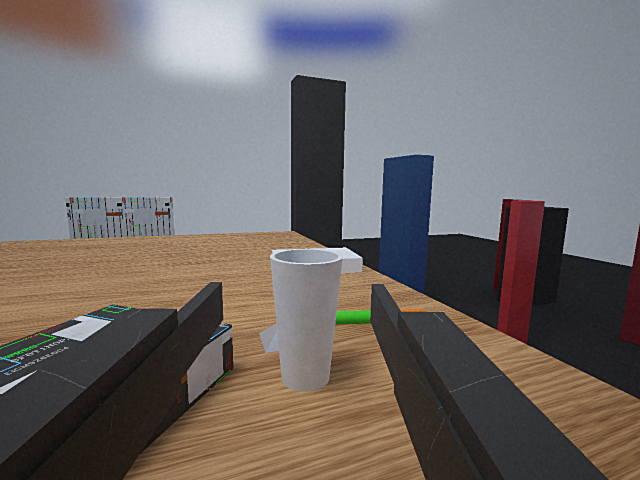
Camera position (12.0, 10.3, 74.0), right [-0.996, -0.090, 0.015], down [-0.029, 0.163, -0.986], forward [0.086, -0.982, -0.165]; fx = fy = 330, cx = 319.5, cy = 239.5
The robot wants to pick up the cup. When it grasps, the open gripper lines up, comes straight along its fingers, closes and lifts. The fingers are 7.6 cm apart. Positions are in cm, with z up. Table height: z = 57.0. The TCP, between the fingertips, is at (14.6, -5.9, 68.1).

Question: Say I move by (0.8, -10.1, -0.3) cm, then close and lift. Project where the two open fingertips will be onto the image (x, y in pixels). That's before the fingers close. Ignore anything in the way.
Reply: (261, 260) and (353, 261)

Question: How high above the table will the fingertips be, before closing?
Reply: 10.8 cm

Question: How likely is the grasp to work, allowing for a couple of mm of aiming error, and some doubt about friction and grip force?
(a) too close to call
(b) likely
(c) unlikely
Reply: b
